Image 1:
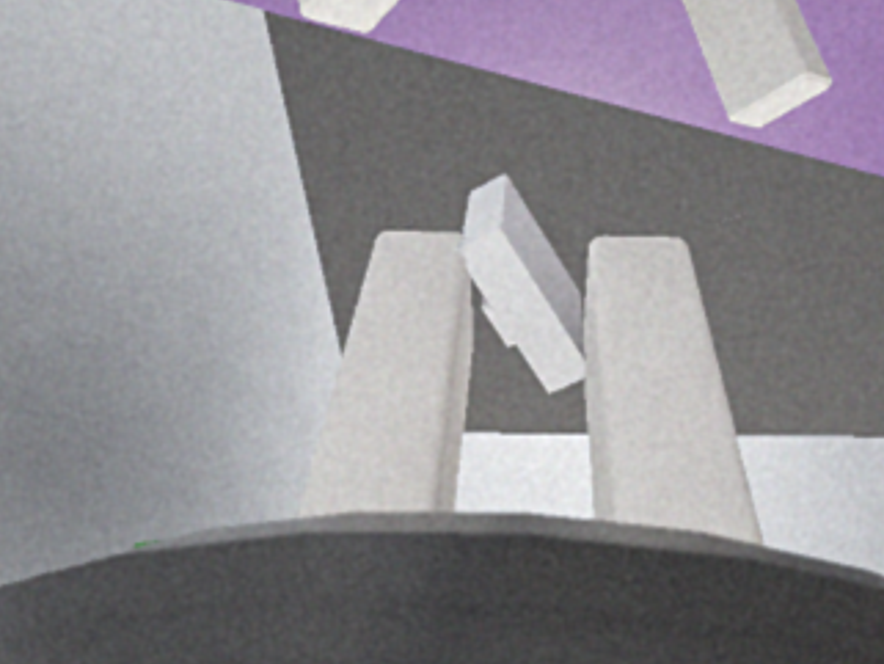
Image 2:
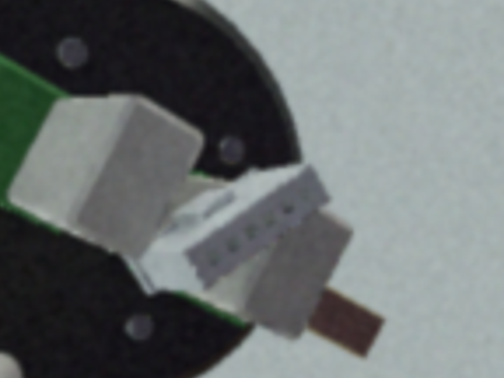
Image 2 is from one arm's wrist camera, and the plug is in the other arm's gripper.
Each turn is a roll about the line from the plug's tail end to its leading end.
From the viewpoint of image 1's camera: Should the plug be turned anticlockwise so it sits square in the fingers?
No

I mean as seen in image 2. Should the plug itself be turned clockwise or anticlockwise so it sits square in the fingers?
Anticlockwise
